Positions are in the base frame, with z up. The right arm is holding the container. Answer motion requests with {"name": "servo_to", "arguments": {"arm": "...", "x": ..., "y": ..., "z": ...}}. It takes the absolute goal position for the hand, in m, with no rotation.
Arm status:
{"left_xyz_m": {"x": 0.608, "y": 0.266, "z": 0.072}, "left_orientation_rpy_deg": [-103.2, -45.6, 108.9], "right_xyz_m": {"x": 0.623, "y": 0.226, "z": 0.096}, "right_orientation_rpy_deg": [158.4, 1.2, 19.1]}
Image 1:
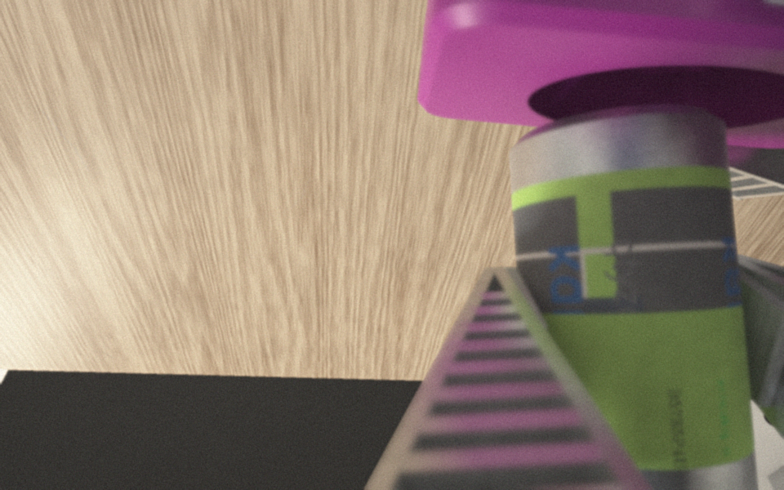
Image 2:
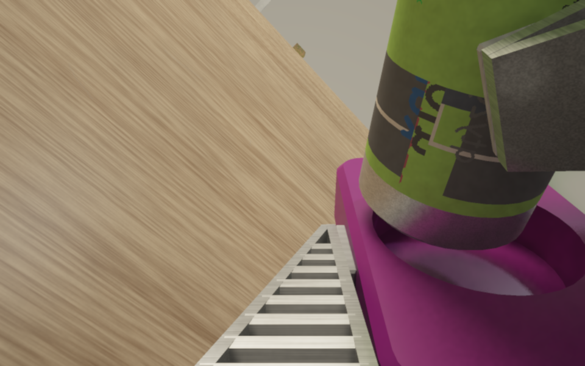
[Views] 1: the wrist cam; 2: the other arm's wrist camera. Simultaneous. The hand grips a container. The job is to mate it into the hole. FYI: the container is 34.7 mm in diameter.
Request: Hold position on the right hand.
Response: {"name": "servo_to", "arguments": {"arm": "right", "x": 0.623, "y": 0.226, "z": 0.096}}
